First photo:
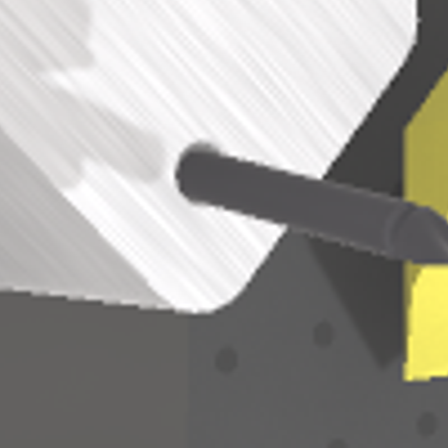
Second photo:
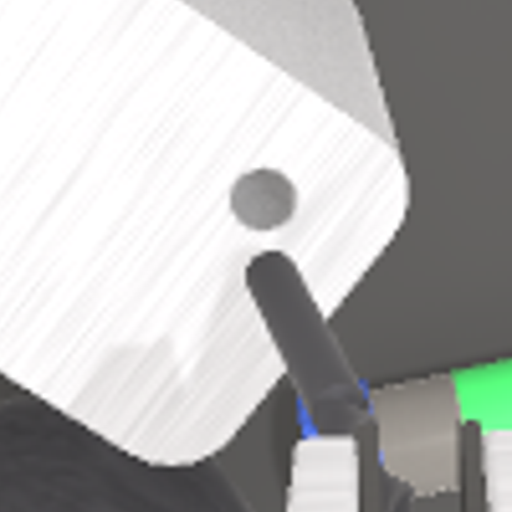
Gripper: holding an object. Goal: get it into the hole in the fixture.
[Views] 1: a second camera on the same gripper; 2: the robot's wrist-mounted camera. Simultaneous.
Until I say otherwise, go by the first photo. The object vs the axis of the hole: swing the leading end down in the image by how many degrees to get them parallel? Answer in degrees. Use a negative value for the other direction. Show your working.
Leading end at [194, 173]
20 mm back along its center line: [362, 219]
If it were straight, that would be at [364, 179]
The difference has a component of 39.8 px down in the image
At about 14.7 px/mm, that's 39.8 / 14.7 = 2.7 mm
Its tail end leans asin(2.7 / 20) = 8° that way, so its leading end points up in the image
Answer: 8

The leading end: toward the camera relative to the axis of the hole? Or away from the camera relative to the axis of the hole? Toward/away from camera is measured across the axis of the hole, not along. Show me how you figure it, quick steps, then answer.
The first photo: leading end at [194, 173], hole at [203, 173]
The second photo: leading end at [270, 273], hole at [263, 201]
Let g be the gap along the axis, d the offset away from the first photo's camera, and s the offset downward in the first photo
s ≈ 0.1 mm
In the first photo it looks -0.7 mm out along the axis: 0.58 g + 0.81 d = -0.7
In the second photo it looks 5.3 mm out along the axis: 0.36 g - 0.93 d + 0.06 s = 5.3
Solving: g = 4.4 mm, d = -4.0 mm
Answer: Toward

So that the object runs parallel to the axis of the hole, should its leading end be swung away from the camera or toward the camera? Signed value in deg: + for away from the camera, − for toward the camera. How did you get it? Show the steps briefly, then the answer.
Leading end at [194, 173]
20 mm back along its center line: [362, 219]
If it were straight, that would be at [364, 179]
The difference has a component of 1.4 px away from the camera
At about 11.35 px/mm, that's 1.4 / 11.35 = 0.1 mm
Its tail end leans asin(0.1 / 20) = 0° that way
Answer: 0
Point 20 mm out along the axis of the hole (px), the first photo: [368, 178]
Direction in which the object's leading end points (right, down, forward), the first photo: [-0.53, -0.20, 0.82]
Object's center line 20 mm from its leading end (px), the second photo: [325, 382]
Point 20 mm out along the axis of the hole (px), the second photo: [277, 307]
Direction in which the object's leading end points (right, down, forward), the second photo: [-0.18, -0.33, 0.93]
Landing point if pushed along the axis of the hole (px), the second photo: [267, 250]
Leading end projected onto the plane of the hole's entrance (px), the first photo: [161, 172]
